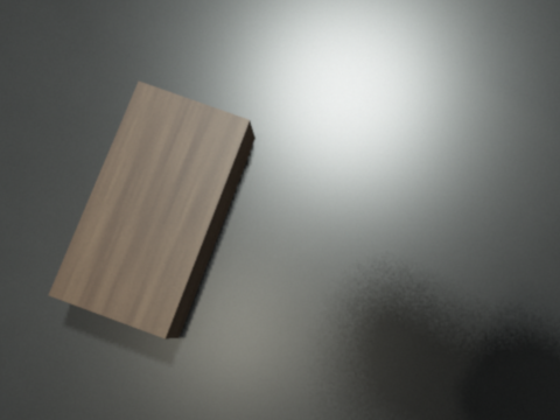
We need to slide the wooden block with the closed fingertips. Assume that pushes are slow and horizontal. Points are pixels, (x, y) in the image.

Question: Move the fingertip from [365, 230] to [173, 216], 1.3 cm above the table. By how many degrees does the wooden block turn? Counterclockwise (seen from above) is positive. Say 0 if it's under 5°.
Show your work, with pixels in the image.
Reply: In the image, it goes mostly left.
The center of mass is at [158, 211].
The push's line passes through the center of mass.
Pushing left, through the center of mass, slides it with almost no turn.
Answer: 0
